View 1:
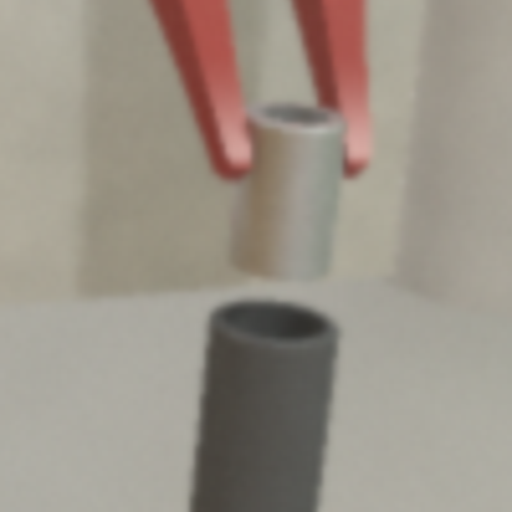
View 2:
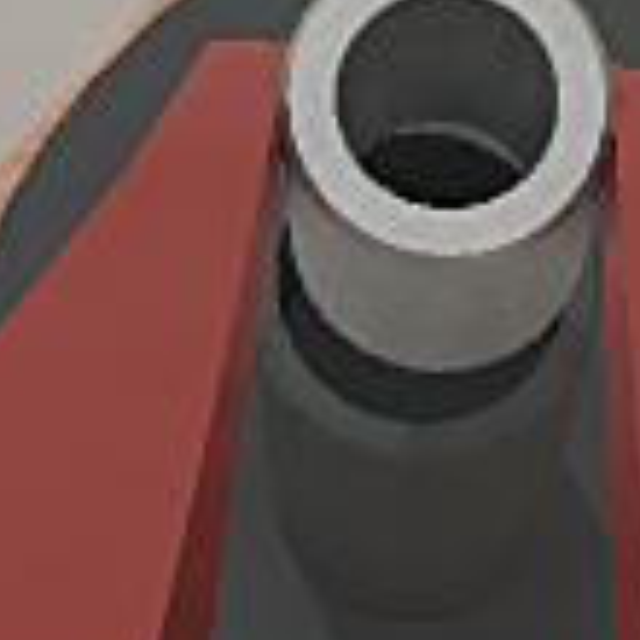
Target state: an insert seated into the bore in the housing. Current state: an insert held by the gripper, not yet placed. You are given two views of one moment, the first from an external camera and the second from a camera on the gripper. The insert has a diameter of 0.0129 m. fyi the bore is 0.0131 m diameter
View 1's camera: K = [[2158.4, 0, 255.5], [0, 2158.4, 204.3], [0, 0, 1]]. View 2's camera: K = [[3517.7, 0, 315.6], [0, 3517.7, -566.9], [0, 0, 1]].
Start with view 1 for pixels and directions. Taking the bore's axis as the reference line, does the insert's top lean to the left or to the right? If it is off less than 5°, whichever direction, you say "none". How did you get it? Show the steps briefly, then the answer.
Leading end at (278,263)
10 mm back along its center line: (287,186)
If it were straight, that would be at (287,186)
The difference has a component of 0.0 px to the left
At about 8.23 px/mm, that's 0.0 / 8.23 = 0.0 mm
Its top leans asin(0.0 / 10) = 0° that way
So: none

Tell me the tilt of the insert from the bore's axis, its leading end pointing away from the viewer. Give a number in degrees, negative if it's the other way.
0

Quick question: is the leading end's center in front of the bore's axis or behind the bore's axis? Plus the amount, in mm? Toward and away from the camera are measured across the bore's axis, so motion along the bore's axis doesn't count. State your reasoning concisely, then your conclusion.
View 1: leading end at (278,263), bore at (274,321)
View 2: leading end at (439,219), bore at (421,275)
Let g be the gap along the axis, d the offset away from view 1's camera, and s the offset to the right in view 1
s ≈ -0.3 mm
In view 1 it looks 7.0 mm out along the axis: 0.94 g + 0.33 d = 7.0
In view 2 it looks 2.4 mm out along the axis: 0.23 g - 0.87 d + 0.44 s = 2.4
Solving: g = 7.7 mm, d = -0.9 mm
So: 0.9 mm in front
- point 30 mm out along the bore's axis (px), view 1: (300,87)
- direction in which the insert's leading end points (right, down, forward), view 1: [-0.10, 0.95, 0.28]
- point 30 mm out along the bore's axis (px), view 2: (430,88)
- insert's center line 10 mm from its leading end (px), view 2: (442,158)
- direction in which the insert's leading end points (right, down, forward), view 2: [0.02, 0.45, 0.89]
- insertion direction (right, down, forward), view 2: [0.02, 0.45, 0.89]
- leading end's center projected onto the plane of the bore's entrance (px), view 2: (436,261)
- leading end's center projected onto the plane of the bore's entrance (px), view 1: (272,323)
